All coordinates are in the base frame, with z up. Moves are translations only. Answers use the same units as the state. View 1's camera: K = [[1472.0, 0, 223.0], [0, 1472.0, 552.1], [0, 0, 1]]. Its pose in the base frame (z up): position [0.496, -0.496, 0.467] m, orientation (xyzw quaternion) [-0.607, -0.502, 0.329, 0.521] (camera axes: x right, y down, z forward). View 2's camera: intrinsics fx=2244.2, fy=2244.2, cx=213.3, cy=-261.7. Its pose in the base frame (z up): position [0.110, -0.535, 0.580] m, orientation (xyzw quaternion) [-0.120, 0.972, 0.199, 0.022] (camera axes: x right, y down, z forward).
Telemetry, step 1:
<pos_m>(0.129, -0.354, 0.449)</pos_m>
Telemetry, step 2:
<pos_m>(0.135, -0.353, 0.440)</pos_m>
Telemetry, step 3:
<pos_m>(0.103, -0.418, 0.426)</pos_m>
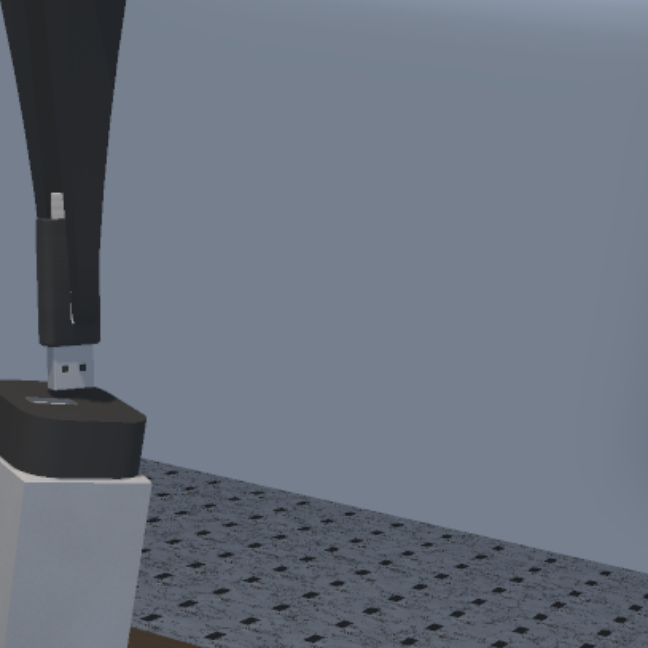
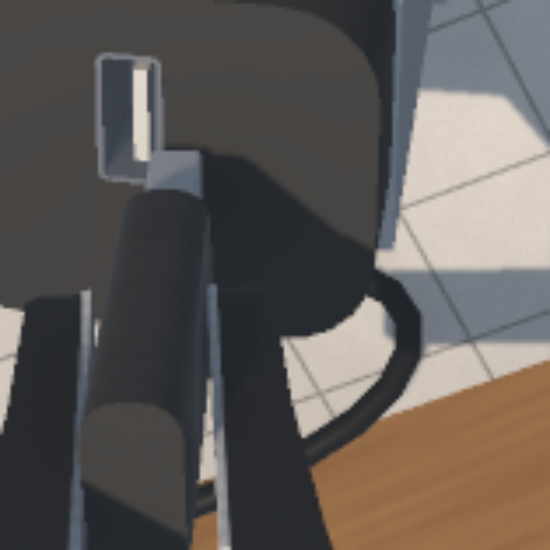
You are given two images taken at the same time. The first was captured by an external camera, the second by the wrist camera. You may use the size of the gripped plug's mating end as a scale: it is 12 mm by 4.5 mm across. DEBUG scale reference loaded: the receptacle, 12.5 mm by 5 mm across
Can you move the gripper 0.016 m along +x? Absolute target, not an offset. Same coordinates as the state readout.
(0.119, -0.418, 0.426)
